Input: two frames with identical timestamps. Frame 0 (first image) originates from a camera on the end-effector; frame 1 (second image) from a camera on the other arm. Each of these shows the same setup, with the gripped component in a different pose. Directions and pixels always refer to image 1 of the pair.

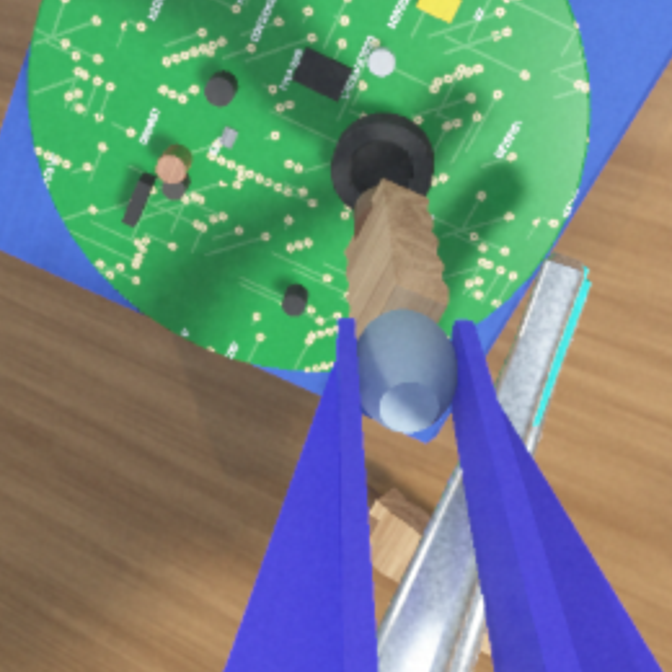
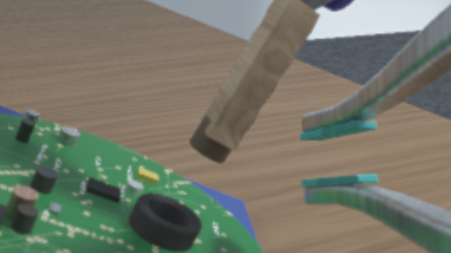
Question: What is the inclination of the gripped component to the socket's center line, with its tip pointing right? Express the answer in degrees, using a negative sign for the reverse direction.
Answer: -7
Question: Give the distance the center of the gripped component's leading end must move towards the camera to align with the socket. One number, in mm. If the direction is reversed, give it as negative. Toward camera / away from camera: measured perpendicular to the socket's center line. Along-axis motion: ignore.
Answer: 0

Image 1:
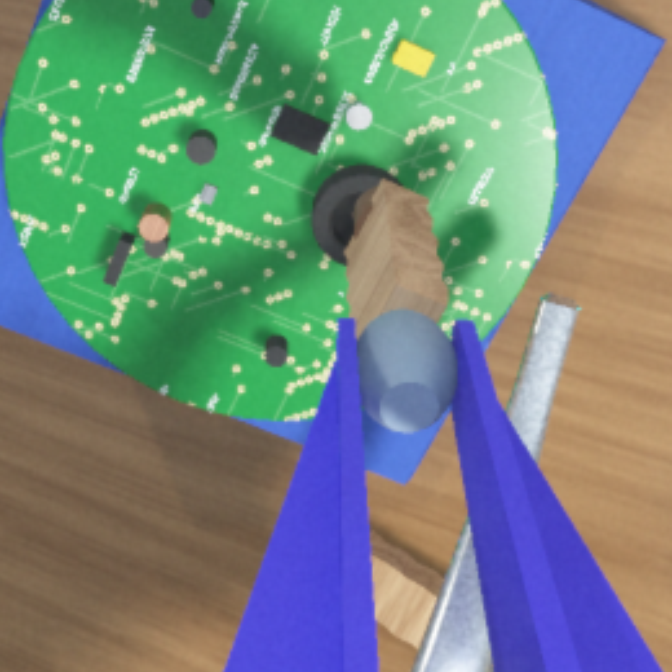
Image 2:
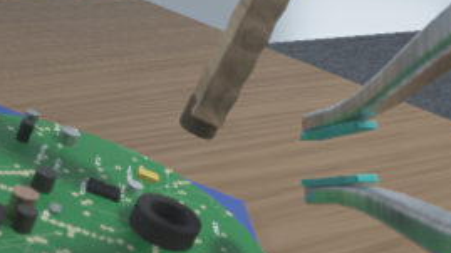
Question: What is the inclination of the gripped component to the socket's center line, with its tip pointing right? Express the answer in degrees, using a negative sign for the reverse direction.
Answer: 0
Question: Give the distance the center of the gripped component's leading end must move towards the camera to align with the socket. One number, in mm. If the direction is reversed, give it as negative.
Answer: -10

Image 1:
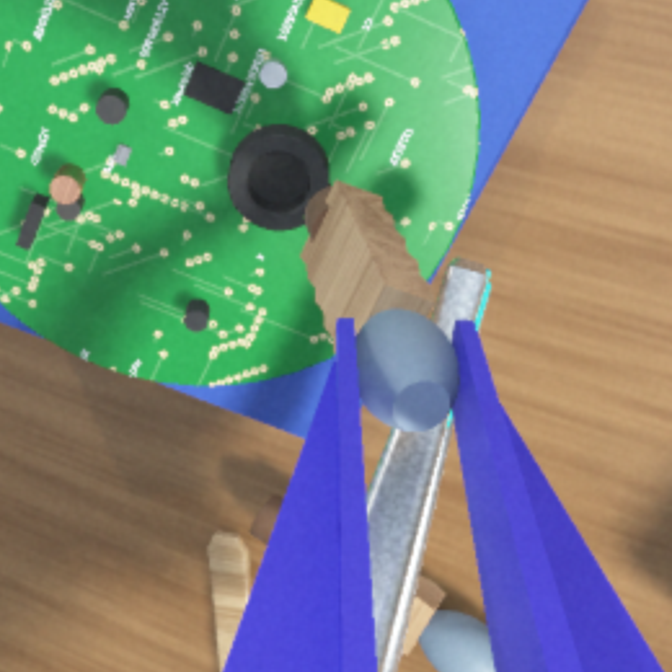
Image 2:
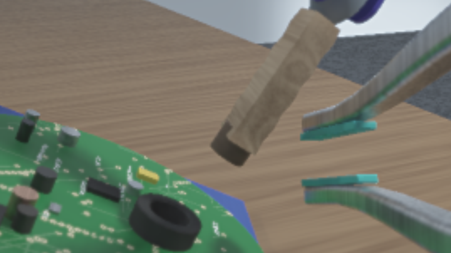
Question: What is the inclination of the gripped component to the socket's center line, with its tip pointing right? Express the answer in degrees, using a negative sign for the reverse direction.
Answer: -9
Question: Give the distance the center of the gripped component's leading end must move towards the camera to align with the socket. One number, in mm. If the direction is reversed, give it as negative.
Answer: -2

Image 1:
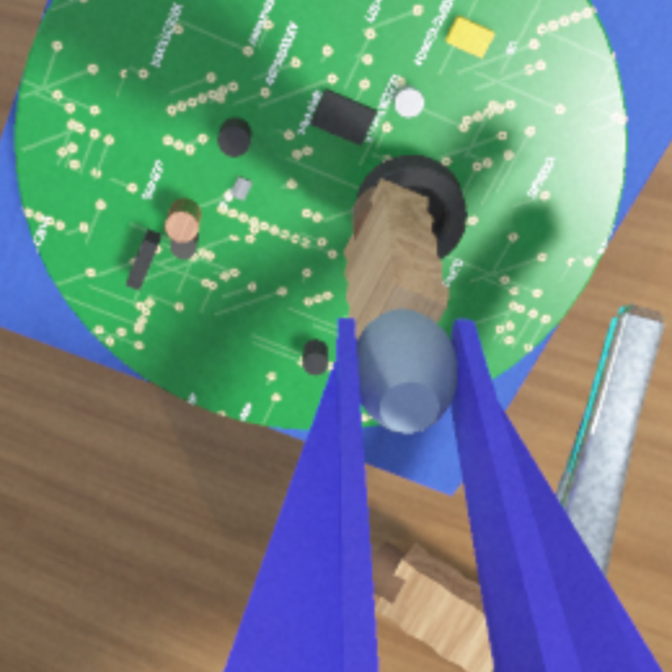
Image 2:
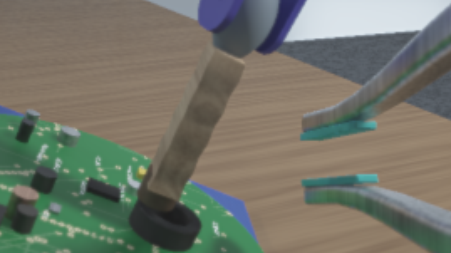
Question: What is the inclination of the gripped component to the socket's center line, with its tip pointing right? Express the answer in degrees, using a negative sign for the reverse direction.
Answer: 0
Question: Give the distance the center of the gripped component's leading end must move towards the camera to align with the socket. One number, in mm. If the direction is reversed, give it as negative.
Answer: -3
